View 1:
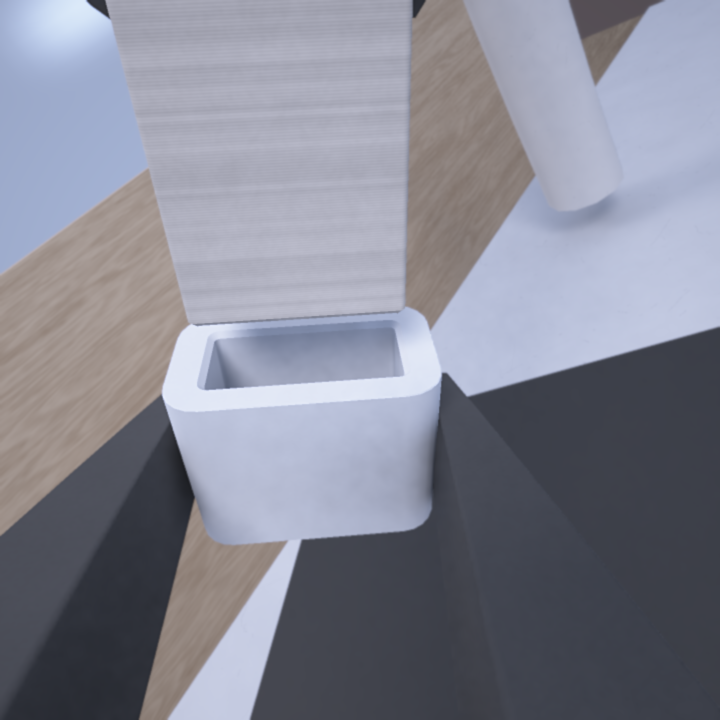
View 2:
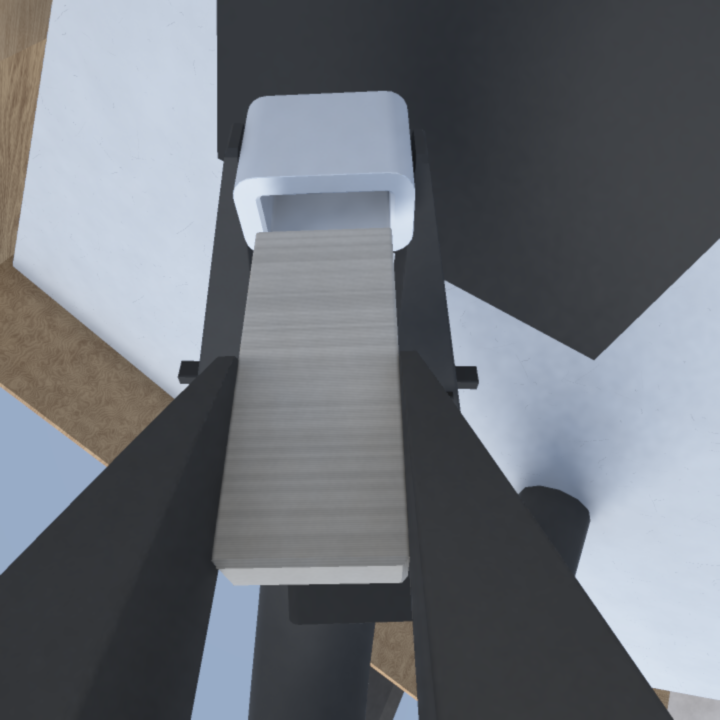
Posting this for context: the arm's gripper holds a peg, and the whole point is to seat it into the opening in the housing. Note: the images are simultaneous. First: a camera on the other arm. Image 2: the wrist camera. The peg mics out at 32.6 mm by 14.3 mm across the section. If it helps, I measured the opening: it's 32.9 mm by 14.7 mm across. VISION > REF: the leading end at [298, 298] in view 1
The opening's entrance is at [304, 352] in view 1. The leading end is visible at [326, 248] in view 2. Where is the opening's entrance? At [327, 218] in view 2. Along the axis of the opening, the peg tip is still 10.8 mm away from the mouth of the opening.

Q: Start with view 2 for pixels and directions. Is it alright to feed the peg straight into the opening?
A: Yes. It's lined up and straight, so push it straight in.
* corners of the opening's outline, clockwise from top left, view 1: [213, 334], [394, 322], [405, 372], [202, 386]
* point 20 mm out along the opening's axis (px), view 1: [293, 246]
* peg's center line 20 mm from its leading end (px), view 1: [285, 175]
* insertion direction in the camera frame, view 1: [0.03, 0.79, 0.61]
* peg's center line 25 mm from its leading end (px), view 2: [323, 328]
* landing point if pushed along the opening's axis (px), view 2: [327, 218]
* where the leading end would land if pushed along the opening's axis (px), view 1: [304, 352]
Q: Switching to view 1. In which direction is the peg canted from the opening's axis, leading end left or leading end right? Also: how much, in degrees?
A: 0.0 deg
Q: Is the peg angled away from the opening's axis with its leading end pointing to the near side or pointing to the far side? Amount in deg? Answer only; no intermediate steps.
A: 0.0 deg
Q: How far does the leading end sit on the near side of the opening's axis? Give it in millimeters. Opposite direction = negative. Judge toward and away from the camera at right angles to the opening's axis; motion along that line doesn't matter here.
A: 0.0
